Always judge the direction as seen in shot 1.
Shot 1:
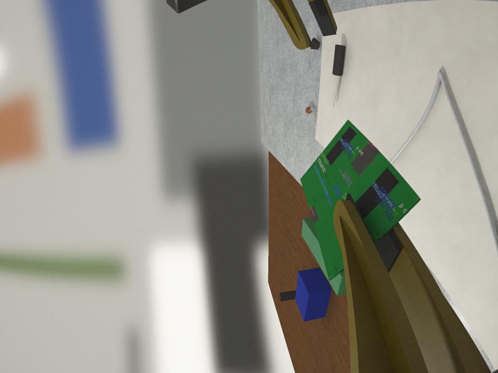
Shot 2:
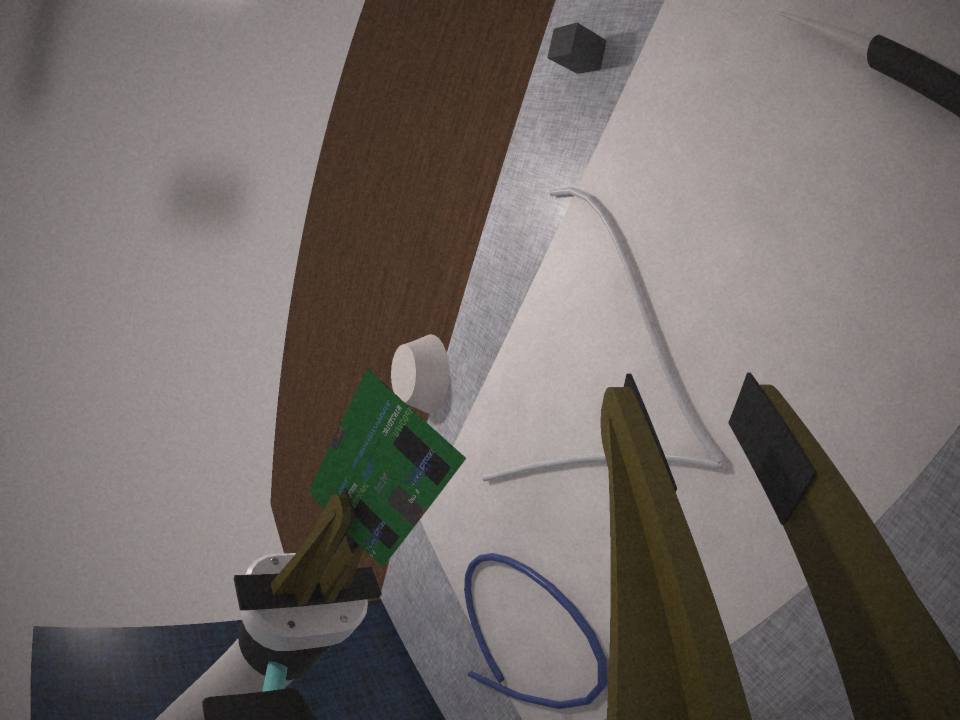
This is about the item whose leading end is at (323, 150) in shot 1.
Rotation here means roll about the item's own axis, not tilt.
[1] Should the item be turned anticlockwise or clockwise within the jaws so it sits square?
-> anticlockwise
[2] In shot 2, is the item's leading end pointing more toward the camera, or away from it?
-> toward
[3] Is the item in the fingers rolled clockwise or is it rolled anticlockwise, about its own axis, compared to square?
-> clockwise
